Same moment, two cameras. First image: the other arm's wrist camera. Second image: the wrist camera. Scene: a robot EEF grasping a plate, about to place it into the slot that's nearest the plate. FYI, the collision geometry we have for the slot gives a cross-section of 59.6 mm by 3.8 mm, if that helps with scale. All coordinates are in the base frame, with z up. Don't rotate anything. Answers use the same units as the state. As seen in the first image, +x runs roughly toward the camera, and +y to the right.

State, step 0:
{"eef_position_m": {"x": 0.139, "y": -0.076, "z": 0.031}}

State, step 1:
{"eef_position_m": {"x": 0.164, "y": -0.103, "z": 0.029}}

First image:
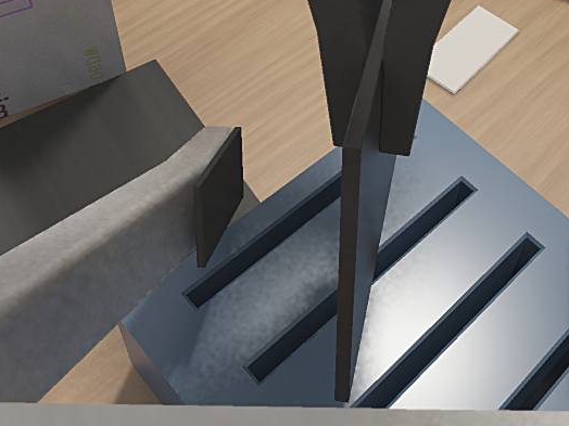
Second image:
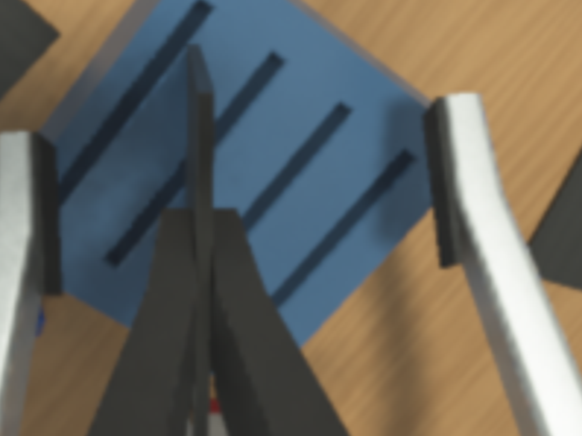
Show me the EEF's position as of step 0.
{"x": 0.139, "y": -0.076, "z": 0.031}
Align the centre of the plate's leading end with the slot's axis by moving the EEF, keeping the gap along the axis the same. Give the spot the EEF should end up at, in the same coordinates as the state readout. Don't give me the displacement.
{"x": 0.163, "y": -0.102, "z": 0.029}
